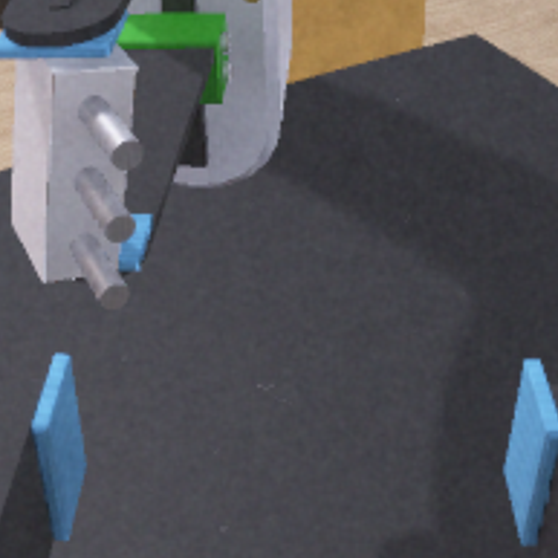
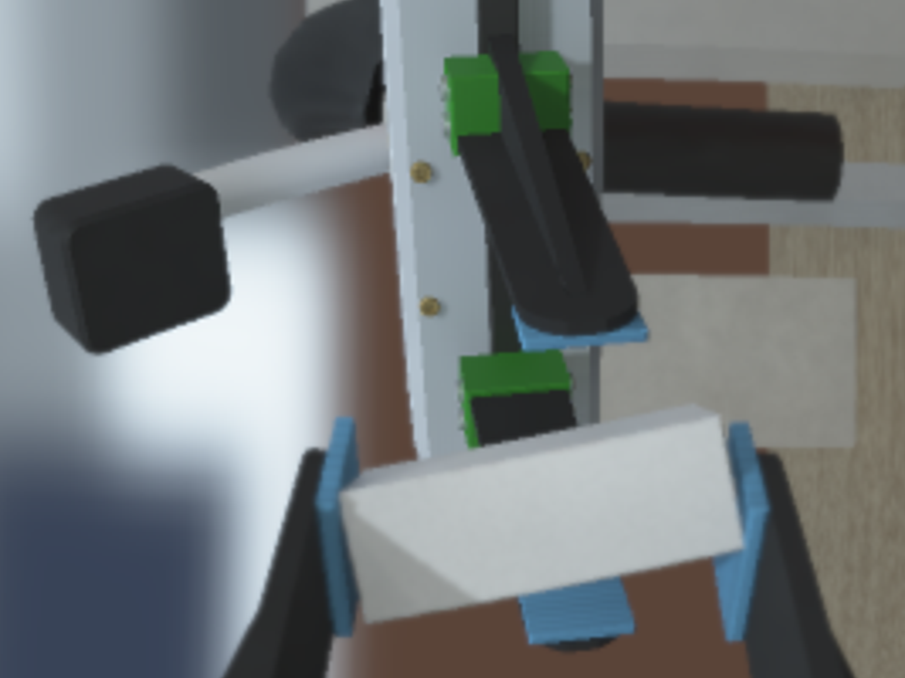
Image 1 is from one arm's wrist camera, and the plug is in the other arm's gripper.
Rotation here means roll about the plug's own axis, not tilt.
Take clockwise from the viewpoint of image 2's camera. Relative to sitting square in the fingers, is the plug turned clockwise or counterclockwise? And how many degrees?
counterclockwise, 12°
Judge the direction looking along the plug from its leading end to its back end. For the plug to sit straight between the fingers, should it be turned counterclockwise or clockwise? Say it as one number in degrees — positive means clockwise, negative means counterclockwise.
-12
